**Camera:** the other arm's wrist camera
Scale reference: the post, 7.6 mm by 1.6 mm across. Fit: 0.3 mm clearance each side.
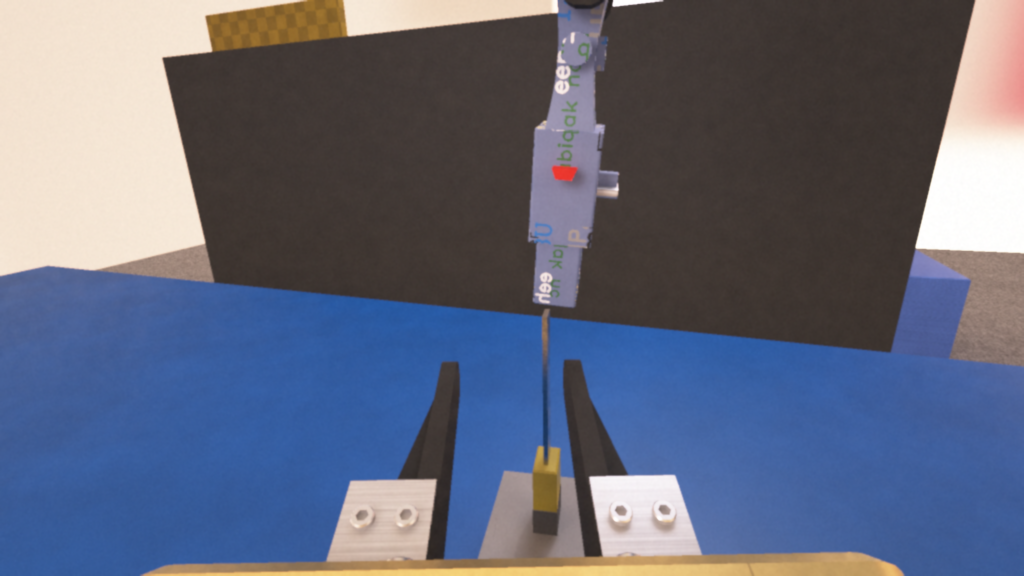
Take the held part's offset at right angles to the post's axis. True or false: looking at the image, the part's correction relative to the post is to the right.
False
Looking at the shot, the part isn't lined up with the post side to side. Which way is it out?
Right
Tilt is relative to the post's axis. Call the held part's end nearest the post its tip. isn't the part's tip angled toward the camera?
no
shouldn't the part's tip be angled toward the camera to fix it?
yes
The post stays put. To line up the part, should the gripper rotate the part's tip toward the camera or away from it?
Rotate the tip 7° toward the camera.
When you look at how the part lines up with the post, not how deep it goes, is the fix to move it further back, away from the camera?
No
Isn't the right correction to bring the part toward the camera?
Yes
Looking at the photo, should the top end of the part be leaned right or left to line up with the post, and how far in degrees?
Left, 4°
